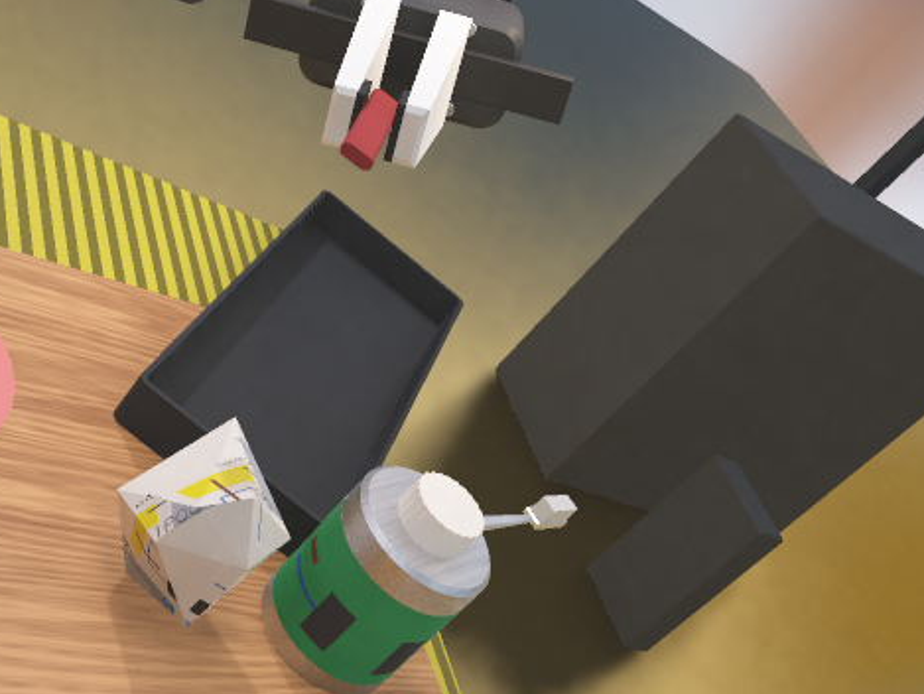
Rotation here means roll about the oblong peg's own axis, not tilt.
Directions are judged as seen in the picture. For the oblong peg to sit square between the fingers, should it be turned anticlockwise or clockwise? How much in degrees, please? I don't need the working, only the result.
Anticlockwise, 23 degrees

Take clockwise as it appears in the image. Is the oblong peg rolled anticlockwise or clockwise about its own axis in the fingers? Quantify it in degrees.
Clockwise, 23 degrees

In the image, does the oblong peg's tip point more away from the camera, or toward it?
Toward

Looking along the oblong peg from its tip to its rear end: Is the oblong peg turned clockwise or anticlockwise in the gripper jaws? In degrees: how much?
Clockwise, 23 degrees

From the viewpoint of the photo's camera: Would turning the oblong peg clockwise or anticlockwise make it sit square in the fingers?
Anticlockwise
